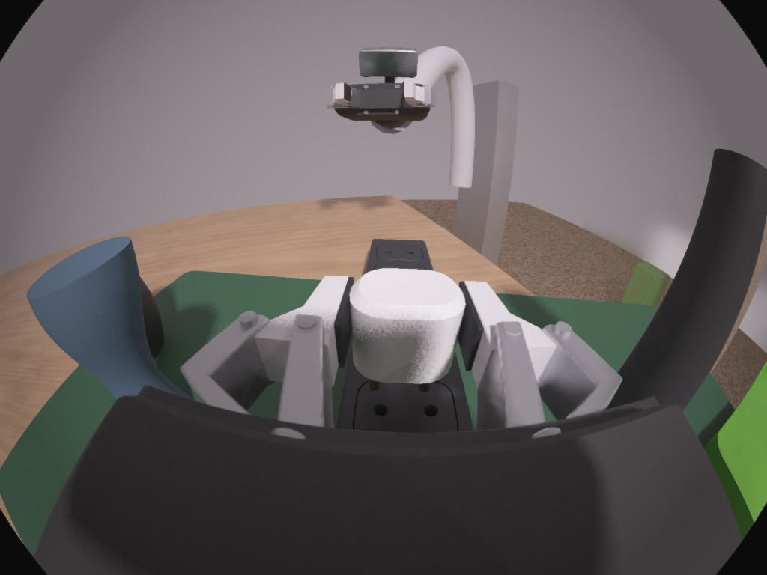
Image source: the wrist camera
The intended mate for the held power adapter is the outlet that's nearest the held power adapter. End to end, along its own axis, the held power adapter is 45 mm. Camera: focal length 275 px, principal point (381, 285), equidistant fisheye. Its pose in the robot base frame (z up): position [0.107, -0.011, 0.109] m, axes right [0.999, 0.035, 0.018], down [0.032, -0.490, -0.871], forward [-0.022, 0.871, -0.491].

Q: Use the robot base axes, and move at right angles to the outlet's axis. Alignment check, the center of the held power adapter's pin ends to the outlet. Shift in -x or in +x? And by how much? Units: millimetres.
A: +x, 2.8 mm
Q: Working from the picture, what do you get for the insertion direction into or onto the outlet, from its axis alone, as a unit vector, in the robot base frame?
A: [0.00, 0.00, -1.00]
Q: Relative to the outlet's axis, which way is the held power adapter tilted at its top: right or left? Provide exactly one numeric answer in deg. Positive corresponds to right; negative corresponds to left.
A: 0
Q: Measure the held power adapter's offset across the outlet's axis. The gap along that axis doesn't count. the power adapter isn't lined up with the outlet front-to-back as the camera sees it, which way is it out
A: back, away from the camera
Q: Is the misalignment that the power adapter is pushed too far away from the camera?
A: Yes
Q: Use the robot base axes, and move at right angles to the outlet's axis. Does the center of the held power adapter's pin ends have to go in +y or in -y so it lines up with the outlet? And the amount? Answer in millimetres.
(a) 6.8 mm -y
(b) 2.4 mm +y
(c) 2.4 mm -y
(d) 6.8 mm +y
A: a
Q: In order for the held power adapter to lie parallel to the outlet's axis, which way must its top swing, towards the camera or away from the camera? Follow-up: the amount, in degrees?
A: 0°
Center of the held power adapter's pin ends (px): (399, 388)
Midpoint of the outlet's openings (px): (406, 410)
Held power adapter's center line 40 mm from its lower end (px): (407, 299)
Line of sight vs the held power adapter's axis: 39°
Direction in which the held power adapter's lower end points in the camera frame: [-0.02, 0.87, 0.49]
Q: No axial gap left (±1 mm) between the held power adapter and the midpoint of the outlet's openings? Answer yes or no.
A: No
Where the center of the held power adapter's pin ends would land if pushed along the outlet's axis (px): (398, 396)
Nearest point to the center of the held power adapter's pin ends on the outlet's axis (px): (407, 402)
